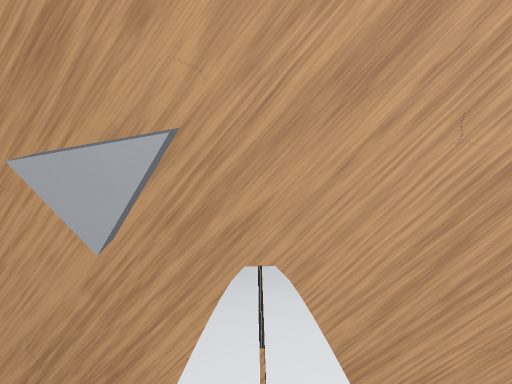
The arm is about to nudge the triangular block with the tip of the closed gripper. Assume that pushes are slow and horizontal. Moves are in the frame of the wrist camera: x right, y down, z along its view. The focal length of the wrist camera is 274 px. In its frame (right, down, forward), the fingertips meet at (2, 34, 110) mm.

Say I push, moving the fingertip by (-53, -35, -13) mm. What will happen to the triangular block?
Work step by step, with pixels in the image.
The push goes from (260, 276) to (110, 188).
In the image, it goes mostly left.
The center of mass is at (99, 181).
The push's line passes through the center of mass.
Pushing left, through the center of mass, slides it with almost no turn.
Answer: It slides along with almost no turn.

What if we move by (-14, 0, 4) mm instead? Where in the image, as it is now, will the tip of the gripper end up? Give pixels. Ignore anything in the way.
(226, 274)

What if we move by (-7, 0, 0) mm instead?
(242, 276)
